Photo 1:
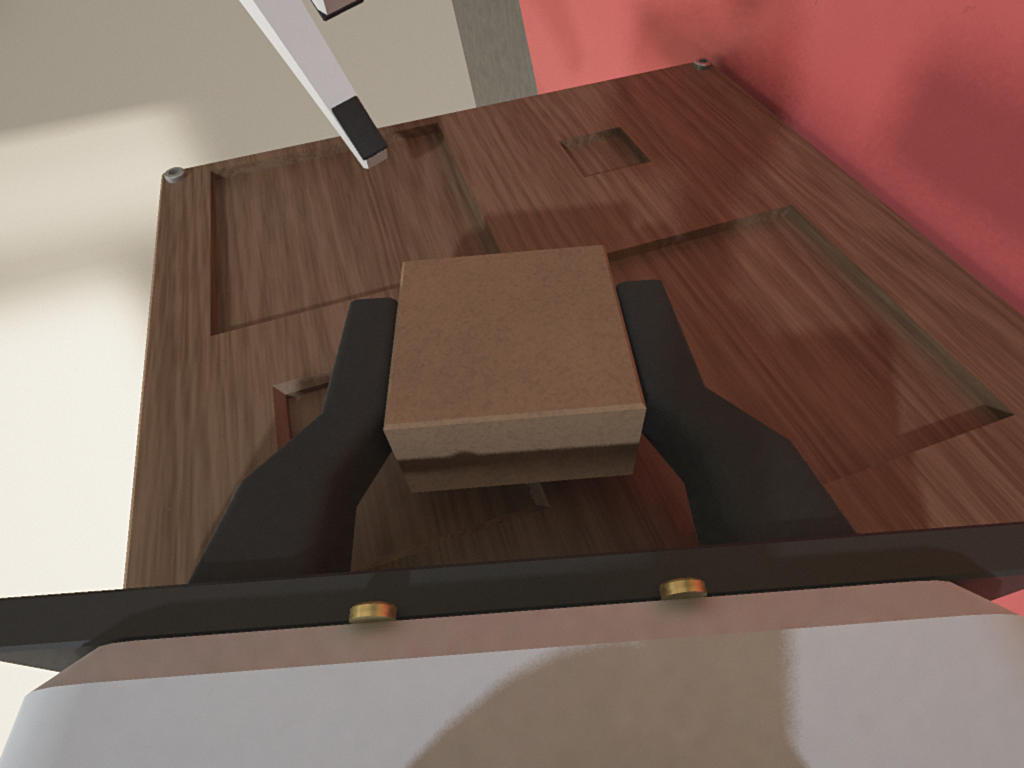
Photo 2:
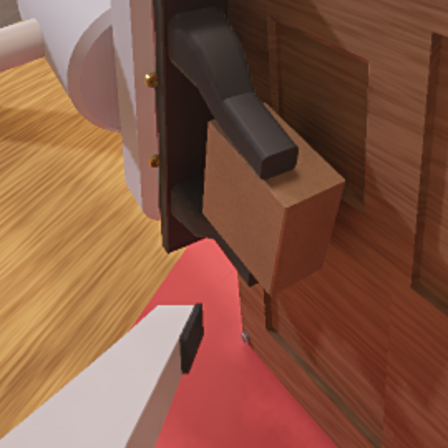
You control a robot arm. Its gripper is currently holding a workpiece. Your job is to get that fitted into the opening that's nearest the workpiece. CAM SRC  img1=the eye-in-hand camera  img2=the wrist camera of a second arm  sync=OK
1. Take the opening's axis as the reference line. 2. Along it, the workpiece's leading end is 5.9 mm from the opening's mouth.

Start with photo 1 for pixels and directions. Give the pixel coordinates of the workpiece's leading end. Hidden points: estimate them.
(515, 397)
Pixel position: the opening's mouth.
(399, 441)
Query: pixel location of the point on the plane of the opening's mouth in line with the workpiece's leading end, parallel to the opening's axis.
(517, 414)
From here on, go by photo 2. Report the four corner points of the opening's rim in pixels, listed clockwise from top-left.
(270, 22), (363, 65), (359, 205), (276, 147)
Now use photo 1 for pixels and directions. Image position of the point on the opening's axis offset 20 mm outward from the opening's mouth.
(373, 381)
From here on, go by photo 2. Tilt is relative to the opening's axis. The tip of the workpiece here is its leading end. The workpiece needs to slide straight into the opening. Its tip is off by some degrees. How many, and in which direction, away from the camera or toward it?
2 degrees, away from the camera.
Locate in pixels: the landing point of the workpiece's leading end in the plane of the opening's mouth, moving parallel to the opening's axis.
(310, 179)
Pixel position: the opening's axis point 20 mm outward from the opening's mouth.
(254, 132)
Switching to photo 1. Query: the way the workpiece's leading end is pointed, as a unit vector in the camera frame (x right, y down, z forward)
[0.06, 0.62, 0.78]
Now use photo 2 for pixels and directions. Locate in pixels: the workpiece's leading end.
(295, 185)
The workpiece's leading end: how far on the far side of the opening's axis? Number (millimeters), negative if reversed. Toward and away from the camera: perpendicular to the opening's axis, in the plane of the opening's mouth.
15
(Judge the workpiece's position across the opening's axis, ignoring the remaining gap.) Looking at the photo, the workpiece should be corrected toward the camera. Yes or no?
Yes
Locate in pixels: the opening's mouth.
(314, 112)
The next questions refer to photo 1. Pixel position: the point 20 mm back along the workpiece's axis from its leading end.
(508, 324)
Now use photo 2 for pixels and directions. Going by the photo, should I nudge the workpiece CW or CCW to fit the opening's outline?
Nudge it 15° CCW.
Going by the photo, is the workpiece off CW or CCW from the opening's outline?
It's off 15° CW.
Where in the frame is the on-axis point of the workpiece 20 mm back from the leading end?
(240, 210)
